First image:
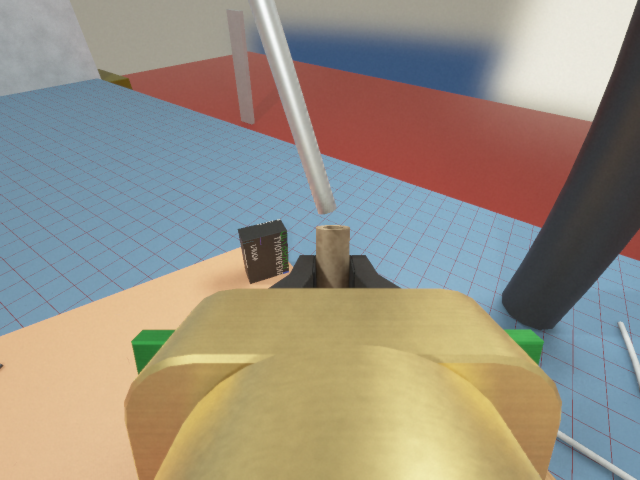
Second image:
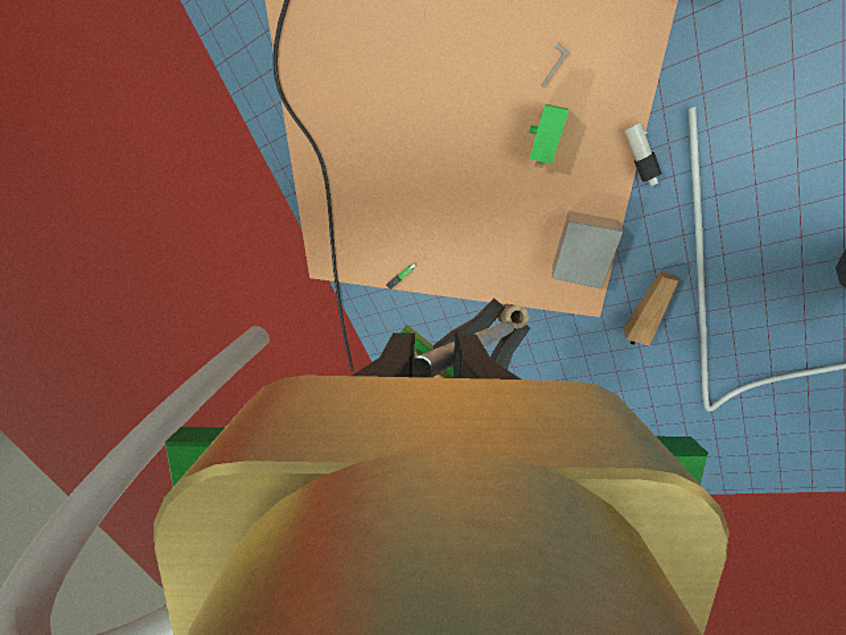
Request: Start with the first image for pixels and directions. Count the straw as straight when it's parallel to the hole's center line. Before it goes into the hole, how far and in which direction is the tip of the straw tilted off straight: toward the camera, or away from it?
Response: 14° away from the camera

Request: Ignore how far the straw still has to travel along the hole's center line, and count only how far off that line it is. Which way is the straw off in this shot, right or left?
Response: It's off to the left.

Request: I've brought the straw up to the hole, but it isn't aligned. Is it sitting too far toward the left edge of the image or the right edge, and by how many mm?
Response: The left edge, 2 mm

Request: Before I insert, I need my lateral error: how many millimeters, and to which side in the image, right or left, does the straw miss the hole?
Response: 2 mm, left

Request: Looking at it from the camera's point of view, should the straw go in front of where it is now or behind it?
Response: behind

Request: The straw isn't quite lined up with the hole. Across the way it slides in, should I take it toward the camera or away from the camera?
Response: away

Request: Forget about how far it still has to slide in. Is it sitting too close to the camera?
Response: Yes

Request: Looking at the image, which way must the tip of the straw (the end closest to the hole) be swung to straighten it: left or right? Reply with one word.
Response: left

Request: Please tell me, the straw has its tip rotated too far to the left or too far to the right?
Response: Too far to the right.
